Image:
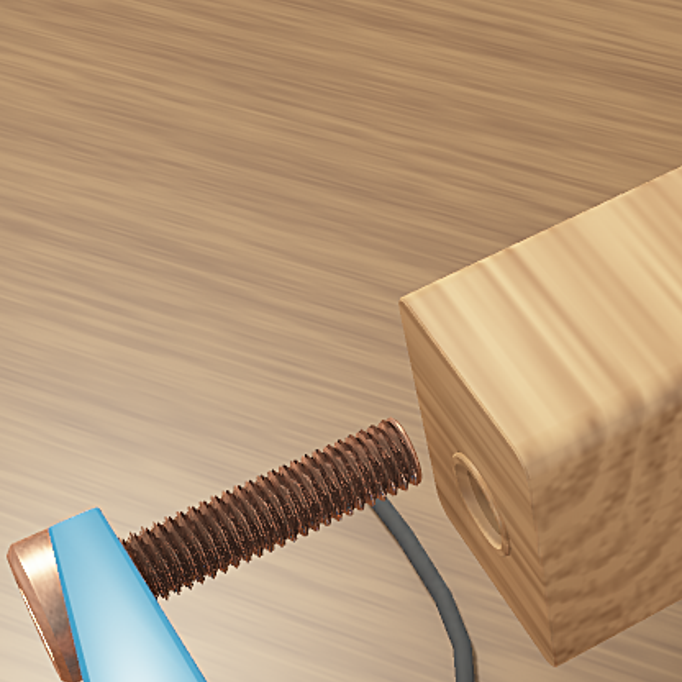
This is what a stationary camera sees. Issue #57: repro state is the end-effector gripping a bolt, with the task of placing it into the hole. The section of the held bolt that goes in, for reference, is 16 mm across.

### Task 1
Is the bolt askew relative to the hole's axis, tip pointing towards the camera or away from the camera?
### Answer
away

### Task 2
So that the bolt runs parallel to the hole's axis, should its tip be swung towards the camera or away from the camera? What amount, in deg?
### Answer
towards, 2°

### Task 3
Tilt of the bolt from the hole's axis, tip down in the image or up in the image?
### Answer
down

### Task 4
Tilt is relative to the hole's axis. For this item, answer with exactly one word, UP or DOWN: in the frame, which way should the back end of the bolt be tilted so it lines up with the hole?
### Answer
DOWN

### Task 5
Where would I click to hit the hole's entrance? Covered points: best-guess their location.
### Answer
(478, 506)

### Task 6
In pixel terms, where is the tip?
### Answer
(406, 450)

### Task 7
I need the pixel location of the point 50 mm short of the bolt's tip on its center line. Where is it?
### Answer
(185, 549)

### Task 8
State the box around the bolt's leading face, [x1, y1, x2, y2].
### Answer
[390, 418, 422, 481]

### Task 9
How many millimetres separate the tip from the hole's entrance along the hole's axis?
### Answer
8 mm

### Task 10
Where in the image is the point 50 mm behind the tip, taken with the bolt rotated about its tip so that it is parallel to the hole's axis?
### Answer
(188, 557)

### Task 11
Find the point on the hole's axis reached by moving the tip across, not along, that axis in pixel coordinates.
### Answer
(444, 523)

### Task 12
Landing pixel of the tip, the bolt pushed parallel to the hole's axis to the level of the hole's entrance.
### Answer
(440, 433)
